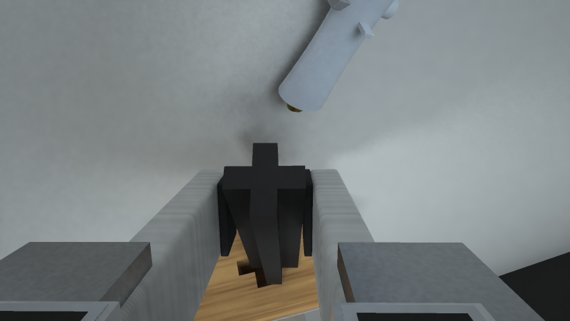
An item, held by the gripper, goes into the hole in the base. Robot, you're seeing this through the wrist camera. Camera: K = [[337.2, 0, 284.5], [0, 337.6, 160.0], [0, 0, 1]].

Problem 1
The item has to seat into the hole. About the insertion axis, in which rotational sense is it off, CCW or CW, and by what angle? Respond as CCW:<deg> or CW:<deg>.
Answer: CW:13
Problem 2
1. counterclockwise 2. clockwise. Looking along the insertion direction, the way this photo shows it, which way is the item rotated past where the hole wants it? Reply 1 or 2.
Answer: 2
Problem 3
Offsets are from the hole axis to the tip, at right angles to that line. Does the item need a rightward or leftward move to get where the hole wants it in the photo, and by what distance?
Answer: Leftward, 7 mm
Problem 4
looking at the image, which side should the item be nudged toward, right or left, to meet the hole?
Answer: left
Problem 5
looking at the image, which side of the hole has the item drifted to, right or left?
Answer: right
